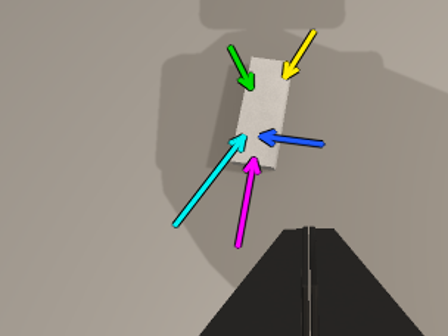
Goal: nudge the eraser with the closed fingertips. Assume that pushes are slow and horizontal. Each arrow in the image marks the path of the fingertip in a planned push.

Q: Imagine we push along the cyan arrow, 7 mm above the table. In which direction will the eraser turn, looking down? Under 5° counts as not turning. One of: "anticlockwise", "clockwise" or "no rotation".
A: anticlockwise
